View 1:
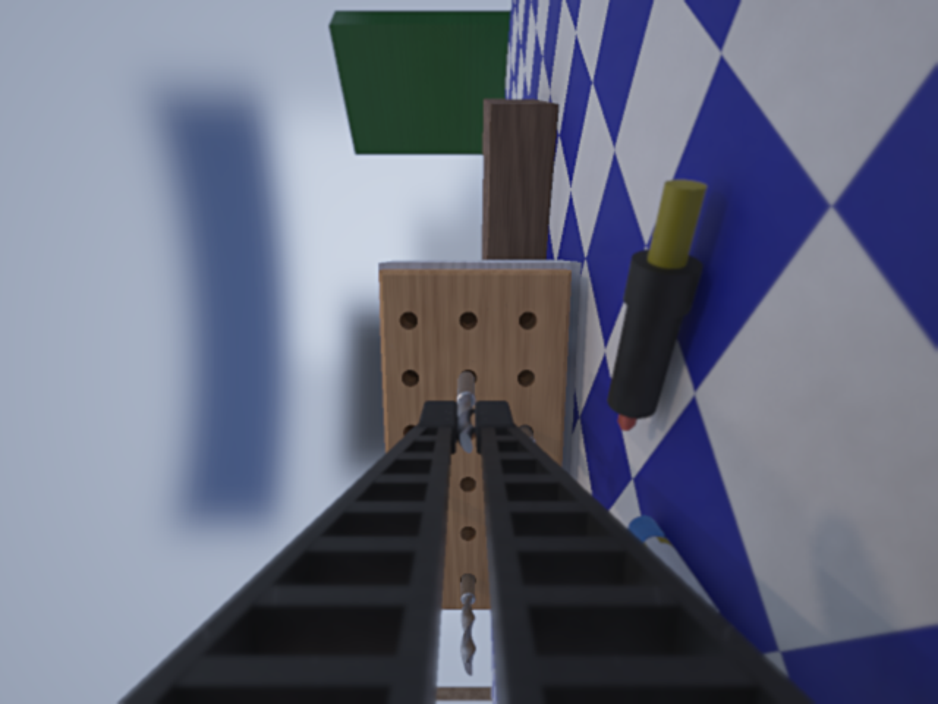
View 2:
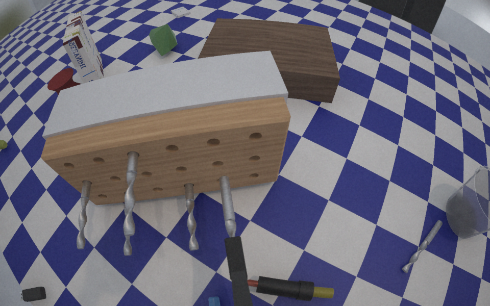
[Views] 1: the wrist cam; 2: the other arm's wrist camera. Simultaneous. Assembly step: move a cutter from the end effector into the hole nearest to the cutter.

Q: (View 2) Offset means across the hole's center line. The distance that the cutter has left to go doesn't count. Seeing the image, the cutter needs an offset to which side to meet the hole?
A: The left
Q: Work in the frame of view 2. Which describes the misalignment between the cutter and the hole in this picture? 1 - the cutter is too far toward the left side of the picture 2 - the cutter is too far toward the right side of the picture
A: 2
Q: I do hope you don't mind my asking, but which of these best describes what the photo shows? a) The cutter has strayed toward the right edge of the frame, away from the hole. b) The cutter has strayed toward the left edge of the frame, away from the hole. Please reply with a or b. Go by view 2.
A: a
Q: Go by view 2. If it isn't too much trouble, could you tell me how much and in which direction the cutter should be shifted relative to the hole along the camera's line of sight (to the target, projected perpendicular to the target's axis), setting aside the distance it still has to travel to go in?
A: 0.9 mm away from the camera
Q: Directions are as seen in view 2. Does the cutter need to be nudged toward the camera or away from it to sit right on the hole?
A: Away from it
